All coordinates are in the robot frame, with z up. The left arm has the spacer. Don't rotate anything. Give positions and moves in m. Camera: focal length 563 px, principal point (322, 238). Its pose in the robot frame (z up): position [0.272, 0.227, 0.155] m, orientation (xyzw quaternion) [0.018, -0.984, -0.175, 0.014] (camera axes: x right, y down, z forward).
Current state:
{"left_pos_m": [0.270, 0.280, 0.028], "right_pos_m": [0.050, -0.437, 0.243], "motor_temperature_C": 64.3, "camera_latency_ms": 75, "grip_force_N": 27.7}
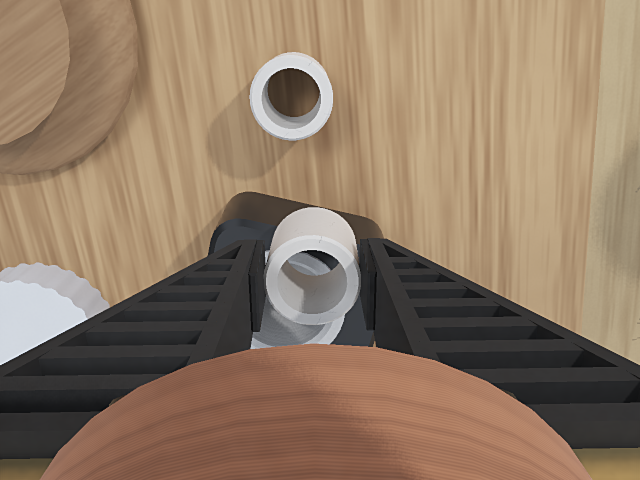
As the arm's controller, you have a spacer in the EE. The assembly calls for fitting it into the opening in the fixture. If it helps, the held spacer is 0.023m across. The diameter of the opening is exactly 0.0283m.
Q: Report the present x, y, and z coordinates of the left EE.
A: [0.270, 0.280, 0.028]
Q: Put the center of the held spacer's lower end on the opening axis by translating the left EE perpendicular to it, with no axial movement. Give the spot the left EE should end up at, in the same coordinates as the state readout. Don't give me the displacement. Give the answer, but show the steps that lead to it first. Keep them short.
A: Now at [0.270, 0.280, 0.028]
Move by [0.008, 0.022, 0.000]
x: 0.270 + 0.008 = 0.278
y: 0.280 + 0.022 = 0.302
z: 0.028 + 0.000 = 0.028
So: [0.278, 0.302, 0.028]
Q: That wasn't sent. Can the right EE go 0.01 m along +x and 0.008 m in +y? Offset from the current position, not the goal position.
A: [0.010, 0.008, 0.000]
